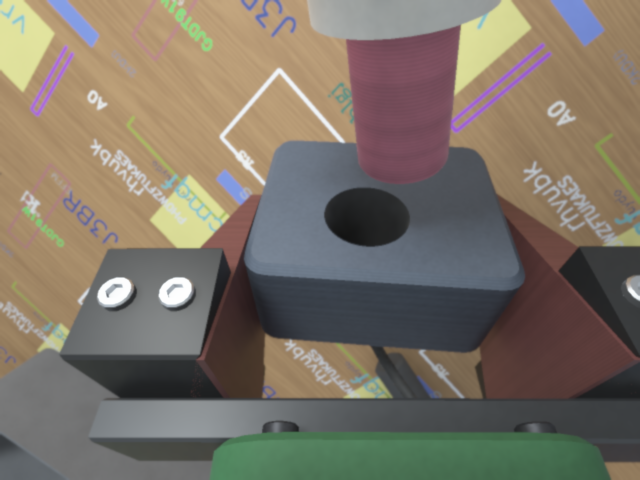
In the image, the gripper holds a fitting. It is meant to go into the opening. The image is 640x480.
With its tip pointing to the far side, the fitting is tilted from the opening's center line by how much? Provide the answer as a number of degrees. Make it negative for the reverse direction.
0

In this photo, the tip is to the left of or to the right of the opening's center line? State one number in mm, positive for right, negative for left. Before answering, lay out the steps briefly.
Tip at (401, 158), opening at (366, 214)
Gap along the axis ≈ 12.3 mm
Pushed straight in, it lands at (392, 211)
Its miss has a component of 24.5 px right
Scale that way ≈ 5.21 px/mm
Offset = 24.5 / 5.21 = 4.7 mm
So: 4.7

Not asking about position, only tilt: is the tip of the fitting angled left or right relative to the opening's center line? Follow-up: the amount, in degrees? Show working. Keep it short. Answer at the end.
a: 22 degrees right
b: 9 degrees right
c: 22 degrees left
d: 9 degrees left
Tip at (401, 158)
20 mm back along its center line: (401, 29)
If it were straight, that would be at (426, 28)
The difference has a component of 24.3 px left
At about 7.81 px/mm, that's 24.3 / 7.81 = 3.1 mm
Its back end leans asin(3.1 / 20) = 9° that way, so its tip points right
So: b

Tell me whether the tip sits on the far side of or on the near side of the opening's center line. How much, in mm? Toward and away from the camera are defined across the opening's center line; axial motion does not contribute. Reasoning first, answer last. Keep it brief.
Tip at (401, 158), opening at (366, 214)
Gap along the axis ≈ 12.3 mm
Pushed straight in, it lands at (392, 211)
Its miss has a component of 6.7 px to the far side
Scale that way ≈ 3.53 px/mm
Offset = 6.7 / 3.53 = 1.9 mm
So: far side, 1.9 mm
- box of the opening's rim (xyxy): [324, 187, 409, 246]
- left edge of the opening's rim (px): (324, 208)
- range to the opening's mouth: 7.1 cm
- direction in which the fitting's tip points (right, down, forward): [0.16, 0.69, 0.70]
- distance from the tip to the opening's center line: 5.1 mm
